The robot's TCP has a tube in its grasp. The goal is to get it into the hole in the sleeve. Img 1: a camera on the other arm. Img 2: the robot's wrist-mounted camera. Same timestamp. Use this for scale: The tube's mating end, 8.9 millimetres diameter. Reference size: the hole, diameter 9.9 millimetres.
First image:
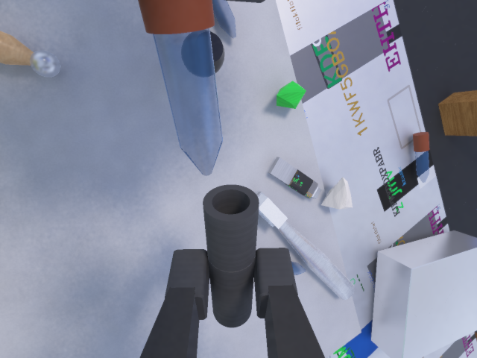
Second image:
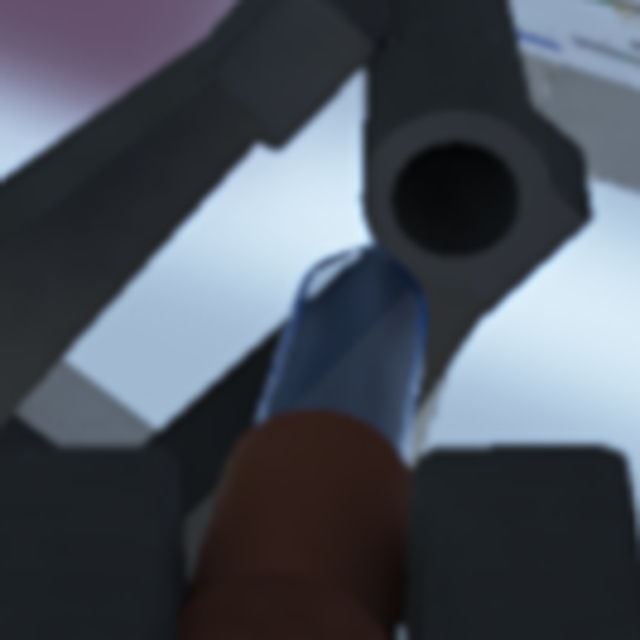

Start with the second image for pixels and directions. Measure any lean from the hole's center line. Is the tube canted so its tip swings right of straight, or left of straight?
Right
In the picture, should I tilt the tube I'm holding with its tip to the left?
Yes
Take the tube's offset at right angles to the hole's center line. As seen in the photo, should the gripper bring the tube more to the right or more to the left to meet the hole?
It should bring it more to the right.
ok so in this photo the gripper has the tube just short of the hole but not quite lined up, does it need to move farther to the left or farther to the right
farther to the right
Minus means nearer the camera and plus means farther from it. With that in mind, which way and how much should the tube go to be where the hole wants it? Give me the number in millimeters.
+1 mm
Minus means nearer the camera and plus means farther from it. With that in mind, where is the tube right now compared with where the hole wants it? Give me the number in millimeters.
-1 mm
